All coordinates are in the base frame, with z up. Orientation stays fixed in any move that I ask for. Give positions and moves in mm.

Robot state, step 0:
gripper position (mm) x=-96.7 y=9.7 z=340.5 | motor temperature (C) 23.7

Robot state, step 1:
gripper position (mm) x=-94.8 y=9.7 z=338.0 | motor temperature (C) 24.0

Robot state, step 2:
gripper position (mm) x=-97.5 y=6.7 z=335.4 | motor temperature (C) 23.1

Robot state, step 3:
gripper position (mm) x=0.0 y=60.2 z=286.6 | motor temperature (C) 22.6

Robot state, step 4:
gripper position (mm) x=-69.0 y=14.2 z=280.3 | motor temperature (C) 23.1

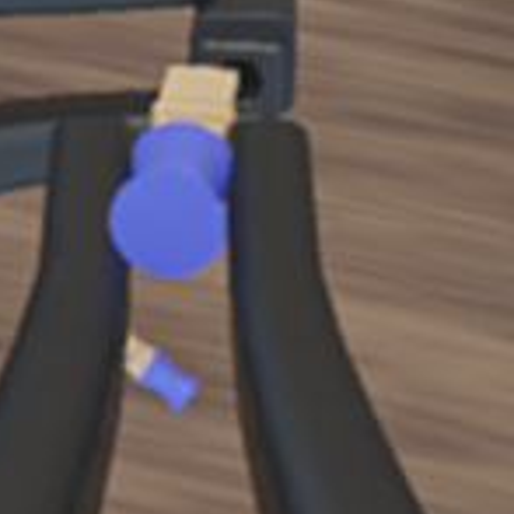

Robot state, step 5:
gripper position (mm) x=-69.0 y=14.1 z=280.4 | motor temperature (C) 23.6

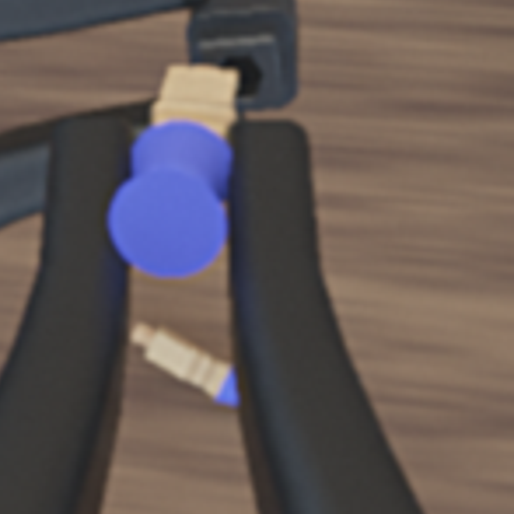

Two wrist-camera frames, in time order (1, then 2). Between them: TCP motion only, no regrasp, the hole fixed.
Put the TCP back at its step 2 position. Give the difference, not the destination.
x=-28.5 y=-7.4 z=55.0
